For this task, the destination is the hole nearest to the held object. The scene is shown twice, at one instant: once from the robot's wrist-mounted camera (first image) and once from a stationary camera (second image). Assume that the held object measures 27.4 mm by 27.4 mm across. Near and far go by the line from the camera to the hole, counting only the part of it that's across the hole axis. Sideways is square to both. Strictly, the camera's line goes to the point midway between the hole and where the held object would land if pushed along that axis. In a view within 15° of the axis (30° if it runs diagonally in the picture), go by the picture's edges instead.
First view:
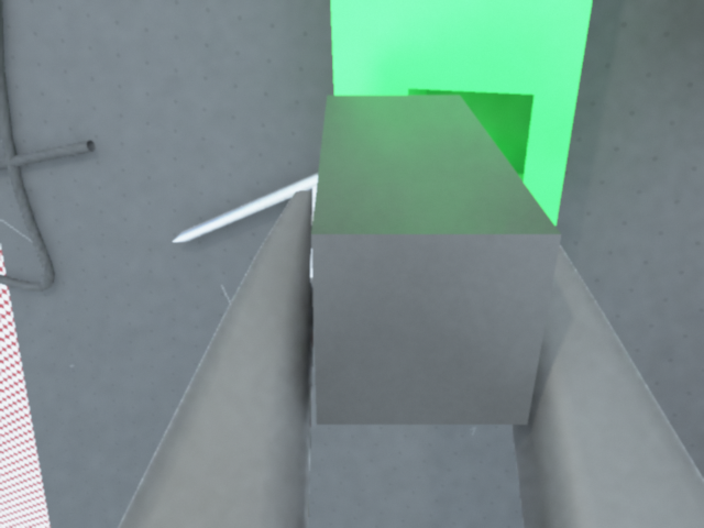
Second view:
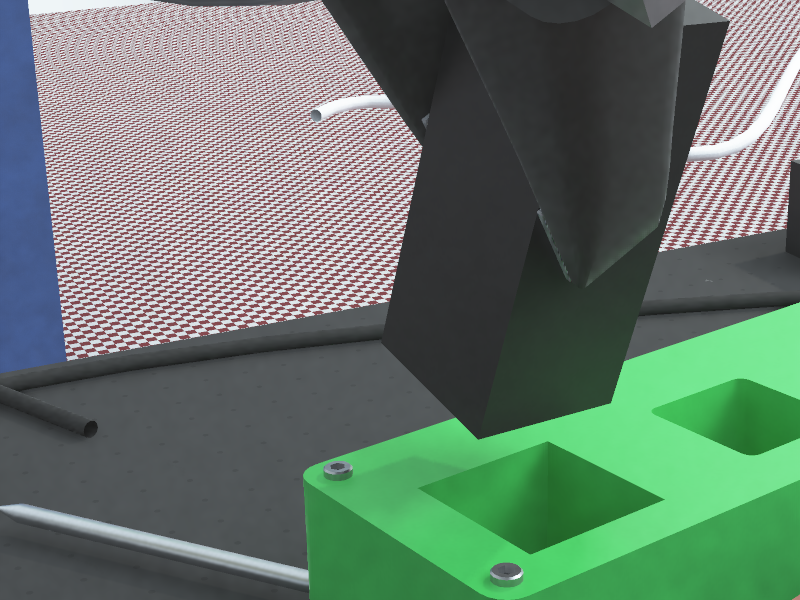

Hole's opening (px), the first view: (465, 150)
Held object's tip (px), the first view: (391, 158)
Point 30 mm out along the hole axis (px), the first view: (446, 204)
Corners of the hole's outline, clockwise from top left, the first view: (407, 88), (534, 94), (519, 210), (405, 199)
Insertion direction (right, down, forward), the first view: [0.28, -0.49, 0.83]
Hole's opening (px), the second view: (539, 493)
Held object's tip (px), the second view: (495, 372)
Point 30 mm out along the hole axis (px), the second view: (540, 317)
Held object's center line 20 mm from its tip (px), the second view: (522, 269)
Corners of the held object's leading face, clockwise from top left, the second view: (381, 342), (510, 314), (610, 403), (478, 439)
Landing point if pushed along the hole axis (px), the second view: (495, 458)
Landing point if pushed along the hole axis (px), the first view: (405, 135)
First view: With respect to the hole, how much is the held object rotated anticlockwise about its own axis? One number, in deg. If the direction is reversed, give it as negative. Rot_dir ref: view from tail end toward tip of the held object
-1
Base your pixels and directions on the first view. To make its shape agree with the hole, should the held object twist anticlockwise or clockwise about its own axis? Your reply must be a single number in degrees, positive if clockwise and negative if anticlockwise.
-1
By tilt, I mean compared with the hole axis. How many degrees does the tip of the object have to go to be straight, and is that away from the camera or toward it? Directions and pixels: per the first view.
9°, toward the camera
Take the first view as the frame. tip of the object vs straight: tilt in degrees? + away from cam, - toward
+9°
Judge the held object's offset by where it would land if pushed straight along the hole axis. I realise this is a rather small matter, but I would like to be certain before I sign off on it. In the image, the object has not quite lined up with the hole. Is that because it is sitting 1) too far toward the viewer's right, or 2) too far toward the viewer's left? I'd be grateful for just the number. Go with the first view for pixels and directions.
2
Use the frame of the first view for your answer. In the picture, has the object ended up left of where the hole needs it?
Yes
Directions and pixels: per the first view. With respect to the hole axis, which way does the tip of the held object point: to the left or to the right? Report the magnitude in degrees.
14 deg left
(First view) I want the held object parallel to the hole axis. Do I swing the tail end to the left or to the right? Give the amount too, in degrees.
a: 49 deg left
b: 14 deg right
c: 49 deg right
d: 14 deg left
d
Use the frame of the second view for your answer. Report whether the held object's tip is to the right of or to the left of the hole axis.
Left
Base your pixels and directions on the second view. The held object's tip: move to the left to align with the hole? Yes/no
No
